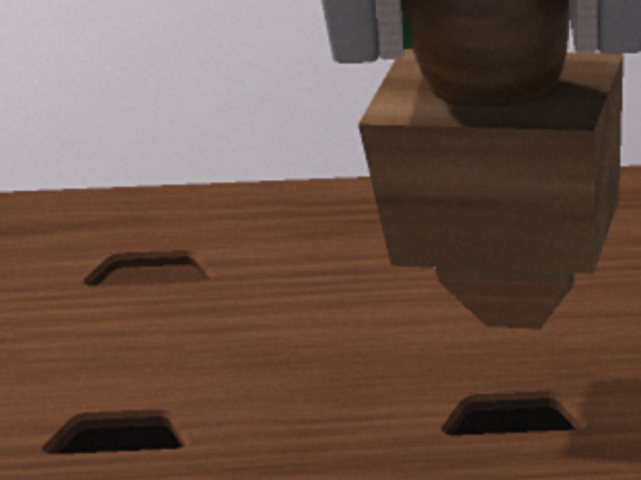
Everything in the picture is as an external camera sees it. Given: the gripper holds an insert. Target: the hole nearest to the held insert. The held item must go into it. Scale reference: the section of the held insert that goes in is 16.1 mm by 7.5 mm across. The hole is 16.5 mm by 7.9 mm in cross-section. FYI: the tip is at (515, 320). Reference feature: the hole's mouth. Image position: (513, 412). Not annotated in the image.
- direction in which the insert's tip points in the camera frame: [0.06, 0.76, 0.64]
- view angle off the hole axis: 57°
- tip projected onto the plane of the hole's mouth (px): (518, 422)
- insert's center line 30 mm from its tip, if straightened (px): (507, 78)
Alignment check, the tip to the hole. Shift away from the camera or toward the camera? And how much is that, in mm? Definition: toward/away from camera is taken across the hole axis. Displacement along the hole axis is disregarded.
away, 2.3 mm
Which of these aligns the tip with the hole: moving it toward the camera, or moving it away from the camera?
away
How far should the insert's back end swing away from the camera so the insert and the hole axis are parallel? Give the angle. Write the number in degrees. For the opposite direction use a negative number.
2
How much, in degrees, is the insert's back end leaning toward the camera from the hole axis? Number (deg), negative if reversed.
2
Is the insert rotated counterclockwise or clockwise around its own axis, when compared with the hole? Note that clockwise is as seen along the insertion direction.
clockwise
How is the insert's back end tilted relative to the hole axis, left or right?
left
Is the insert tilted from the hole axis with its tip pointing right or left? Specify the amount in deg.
right, 3°
